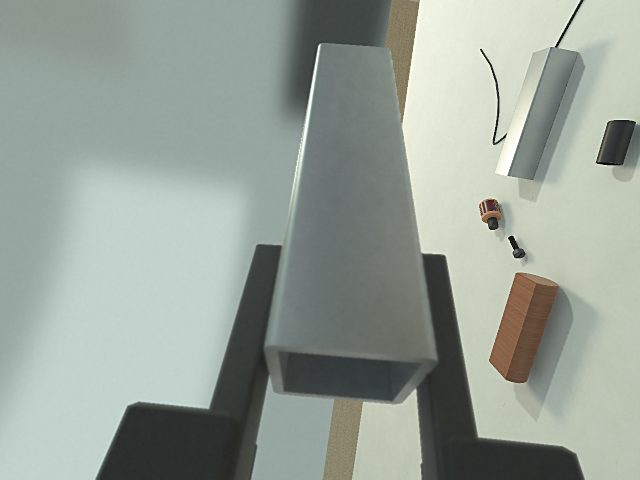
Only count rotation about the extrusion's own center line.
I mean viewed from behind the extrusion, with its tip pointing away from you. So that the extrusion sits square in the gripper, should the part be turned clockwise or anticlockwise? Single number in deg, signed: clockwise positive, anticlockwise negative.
-4.6

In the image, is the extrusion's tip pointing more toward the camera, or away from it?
away

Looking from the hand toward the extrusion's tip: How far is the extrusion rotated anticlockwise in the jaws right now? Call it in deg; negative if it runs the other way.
-4.6
